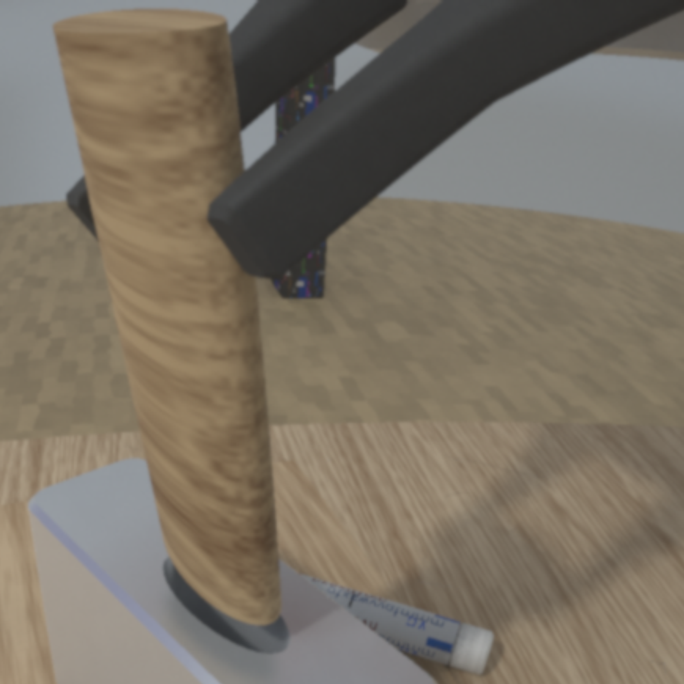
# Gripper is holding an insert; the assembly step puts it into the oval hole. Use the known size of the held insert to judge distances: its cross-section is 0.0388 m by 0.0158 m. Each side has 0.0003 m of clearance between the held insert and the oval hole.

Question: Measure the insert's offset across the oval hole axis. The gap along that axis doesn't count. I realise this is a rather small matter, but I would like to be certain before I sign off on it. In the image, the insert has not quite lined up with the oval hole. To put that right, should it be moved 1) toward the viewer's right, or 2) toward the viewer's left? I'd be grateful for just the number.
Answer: 1
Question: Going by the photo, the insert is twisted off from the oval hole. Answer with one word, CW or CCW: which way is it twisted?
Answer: CW
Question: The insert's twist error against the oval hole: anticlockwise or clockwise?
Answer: The twist error is clockwise.
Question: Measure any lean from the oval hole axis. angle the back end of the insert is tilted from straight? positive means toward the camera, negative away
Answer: +10°
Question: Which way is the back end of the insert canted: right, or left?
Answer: It's canted left.
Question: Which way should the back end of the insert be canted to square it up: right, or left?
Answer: It should be canted right.
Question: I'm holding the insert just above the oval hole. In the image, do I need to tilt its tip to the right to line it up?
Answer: No
